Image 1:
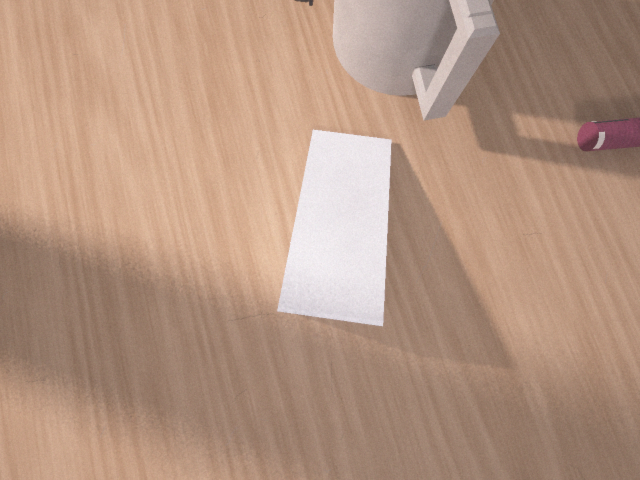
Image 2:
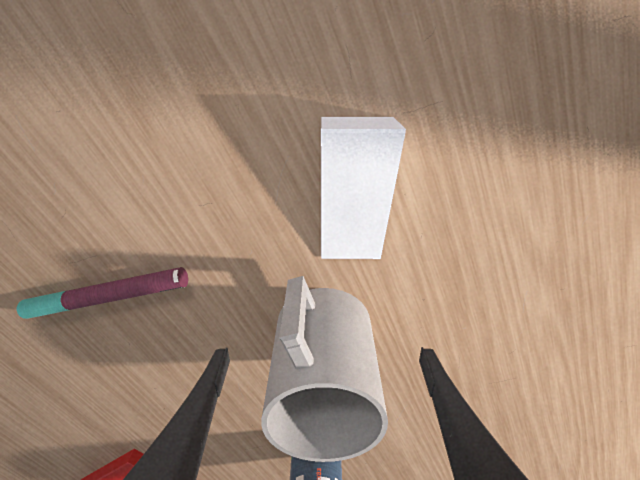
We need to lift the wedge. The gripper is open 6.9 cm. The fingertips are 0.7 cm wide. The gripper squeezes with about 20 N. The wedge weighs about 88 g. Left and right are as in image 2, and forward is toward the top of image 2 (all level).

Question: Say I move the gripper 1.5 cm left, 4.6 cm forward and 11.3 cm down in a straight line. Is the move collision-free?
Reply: No.
